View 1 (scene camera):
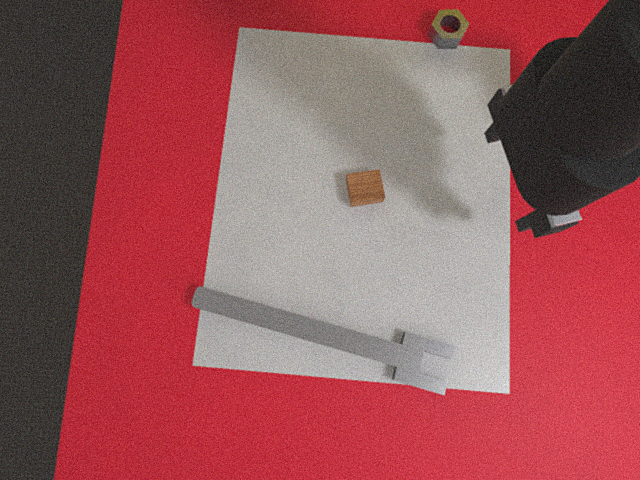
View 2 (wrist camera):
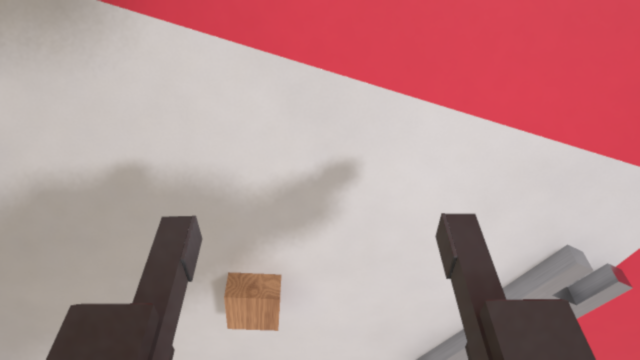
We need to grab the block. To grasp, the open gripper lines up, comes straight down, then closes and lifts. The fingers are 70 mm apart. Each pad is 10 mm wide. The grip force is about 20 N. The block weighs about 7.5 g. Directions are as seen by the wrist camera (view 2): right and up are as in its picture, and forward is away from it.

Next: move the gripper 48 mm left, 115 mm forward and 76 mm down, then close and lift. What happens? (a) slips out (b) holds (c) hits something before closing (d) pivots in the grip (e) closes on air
e

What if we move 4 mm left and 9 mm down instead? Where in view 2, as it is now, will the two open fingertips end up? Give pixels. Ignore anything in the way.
[184, 257] and [422, 255]
